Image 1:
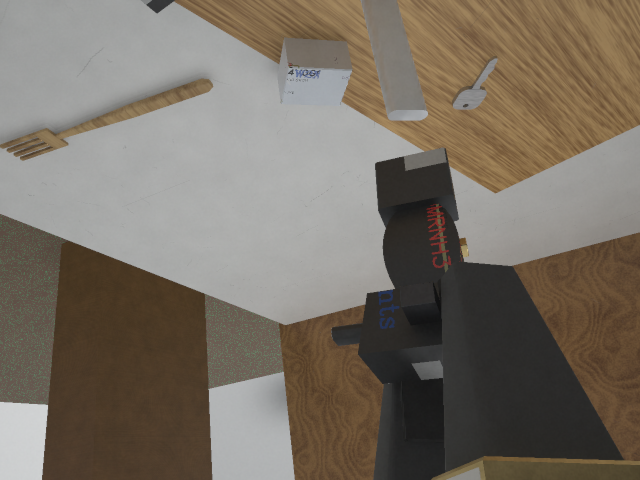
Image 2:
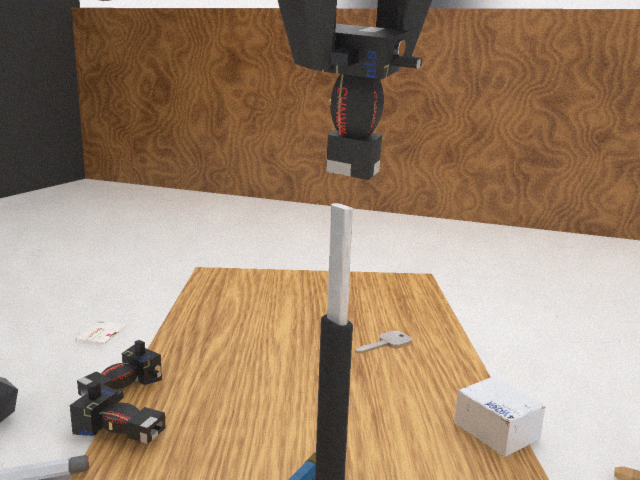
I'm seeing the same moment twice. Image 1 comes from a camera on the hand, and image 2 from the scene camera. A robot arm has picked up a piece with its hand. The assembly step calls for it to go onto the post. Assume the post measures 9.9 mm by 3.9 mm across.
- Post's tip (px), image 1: (407, 115)
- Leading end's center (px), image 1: (413, 168)
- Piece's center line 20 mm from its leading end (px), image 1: (422, 240)
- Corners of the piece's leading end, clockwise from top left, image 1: (374, 162), (445, 145), (451, 174), (384, 188)
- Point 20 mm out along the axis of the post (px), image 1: (426, 188)
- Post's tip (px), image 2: (342, 206)
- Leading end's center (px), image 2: (352, 171)
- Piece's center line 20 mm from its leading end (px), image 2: (356, 115)
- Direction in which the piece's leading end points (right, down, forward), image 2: [-0.03, 0.89, 0.46]
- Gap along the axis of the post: 12 mm
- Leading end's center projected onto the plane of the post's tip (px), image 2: (351, 205)
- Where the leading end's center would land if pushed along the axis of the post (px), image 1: (403, 126)

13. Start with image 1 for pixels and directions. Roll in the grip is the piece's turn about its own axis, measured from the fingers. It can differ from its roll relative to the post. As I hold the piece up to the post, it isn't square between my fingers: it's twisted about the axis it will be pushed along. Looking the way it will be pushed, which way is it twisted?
Counterclockwise

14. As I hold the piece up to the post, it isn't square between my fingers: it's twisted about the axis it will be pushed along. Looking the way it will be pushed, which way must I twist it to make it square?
Clockwise

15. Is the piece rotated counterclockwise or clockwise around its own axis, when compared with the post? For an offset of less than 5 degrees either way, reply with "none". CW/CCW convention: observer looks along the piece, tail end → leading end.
Counterclockwise

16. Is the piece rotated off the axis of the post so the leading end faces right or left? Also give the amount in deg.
Right, 5 degrees

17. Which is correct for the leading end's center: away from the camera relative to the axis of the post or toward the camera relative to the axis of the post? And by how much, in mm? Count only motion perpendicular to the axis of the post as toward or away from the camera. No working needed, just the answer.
Away, 4 mm

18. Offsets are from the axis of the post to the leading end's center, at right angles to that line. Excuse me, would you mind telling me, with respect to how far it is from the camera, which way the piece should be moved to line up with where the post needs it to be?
Nearer the camera

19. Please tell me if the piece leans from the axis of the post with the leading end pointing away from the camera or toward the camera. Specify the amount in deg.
Away, 10 degrees

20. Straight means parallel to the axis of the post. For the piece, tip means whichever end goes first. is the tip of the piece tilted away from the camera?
yes
